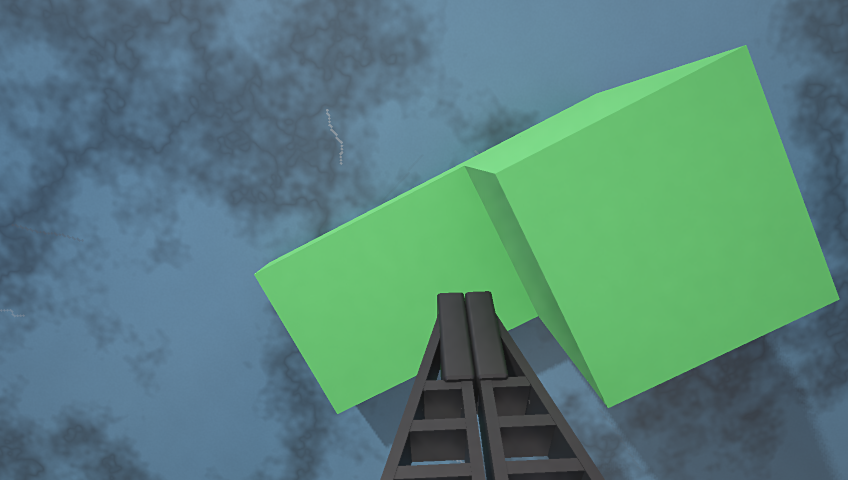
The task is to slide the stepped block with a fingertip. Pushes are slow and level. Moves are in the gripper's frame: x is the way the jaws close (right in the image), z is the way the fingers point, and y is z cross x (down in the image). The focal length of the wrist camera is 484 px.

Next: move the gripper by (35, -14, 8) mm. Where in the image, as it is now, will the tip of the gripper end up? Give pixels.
(617, 235)

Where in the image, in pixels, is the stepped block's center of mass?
(542, 235)

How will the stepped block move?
It slides along with almost no turn.

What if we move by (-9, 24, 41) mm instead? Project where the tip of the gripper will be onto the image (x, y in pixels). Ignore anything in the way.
(422, 271)

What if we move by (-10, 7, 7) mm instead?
(420, 314)
